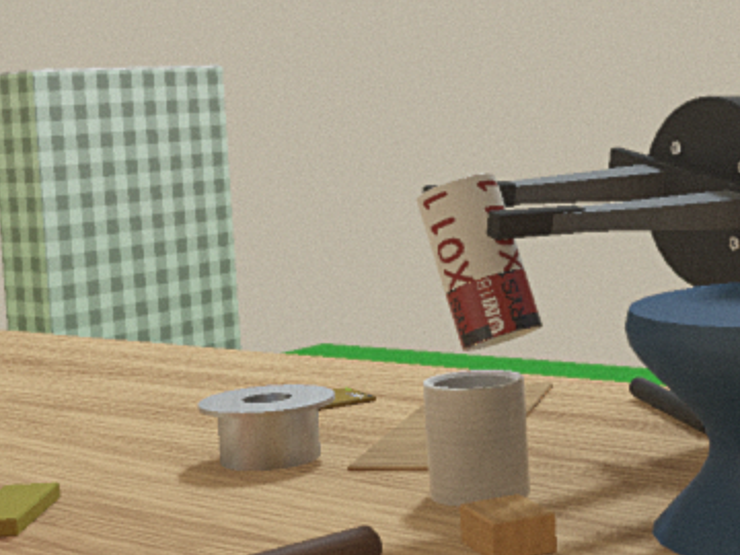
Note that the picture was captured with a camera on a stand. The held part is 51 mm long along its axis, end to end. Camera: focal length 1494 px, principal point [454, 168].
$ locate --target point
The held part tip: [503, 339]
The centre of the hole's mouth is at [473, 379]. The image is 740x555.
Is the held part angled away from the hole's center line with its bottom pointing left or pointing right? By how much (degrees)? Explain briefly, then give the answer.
Bottom at [503, 339]
50 mm back along its center line: [455, 187]
If it were straight, that would be at [493, 177]
The difference has a component of 38.6 px left
At about 3.21 px/mm, that's 38.6 / 3.21 = 12.0 mm
Its top leans asin(12.0 / 50) = 14° that way, so its bottom points right
So: 14 degrees right
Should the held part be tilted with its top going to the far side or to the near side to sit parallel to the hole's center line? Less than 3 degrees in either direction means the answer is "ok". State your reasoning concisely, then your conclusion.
If it were straight, the held part would be seen about 81° from end-on
It's seen about 95° from end-on
Its top leans 95 - 81 = 14° to the far side, so its bottom points to the near side
So: near side
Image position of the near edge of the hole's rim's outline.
[473, 387]
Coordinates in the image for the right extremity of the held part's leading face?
[543, 326]
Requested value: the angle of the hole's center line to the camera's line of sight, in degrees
79
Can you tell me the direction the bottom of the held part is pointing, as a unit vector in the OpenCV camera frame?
[0.29, 0.93, -0.21]
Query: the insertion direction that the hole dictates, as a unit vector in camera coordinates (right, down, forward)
[0.06, 1.00, 0.04]
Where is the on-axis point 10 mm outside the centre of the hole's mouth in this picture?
[471, 348]
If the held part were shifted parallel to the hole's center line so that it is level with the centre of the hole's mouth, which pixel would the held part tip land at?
[505, 386]
